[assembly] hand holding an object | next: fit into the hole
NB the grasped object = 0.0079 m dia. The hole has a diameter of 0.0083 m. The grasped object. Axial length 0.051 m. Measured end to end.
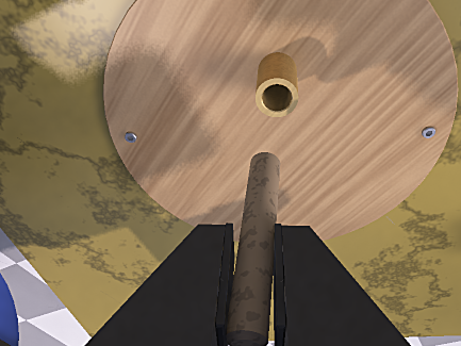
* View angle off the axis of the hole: 29 degrees

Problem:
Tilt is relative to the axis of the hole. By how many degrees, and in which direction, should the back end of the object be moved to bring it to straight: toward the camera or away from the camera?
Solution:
3°, toward the camera

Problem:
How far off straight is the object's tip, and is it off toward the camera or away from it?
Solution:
3°, toward the camera
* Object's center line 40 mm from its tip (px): (251, 291)
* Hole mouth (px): (276, 98)
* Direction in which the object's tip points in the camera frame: [0.09, -0.72, 0.69]
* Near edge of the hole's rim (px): (277, 84)
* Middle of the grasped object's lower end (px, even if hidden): (265, 161)
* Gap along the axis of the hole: 17.5 mm
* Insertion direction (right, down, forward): [0.05, -0.69, 0.73]
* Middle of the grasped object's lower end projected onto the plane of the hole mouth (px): (267, 125)

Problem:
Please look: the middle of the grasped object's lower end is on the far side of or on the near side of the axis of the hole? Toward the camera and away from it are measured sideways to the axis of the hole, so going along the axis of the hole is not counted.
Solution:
Far side

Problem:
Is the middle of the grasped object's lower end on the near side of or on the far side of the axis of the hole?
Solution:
Far side
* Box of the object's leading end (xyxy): [255, 152, 276, 169]

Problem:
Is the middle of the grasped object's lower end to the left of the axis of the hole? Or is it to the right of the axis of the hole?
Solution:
Left
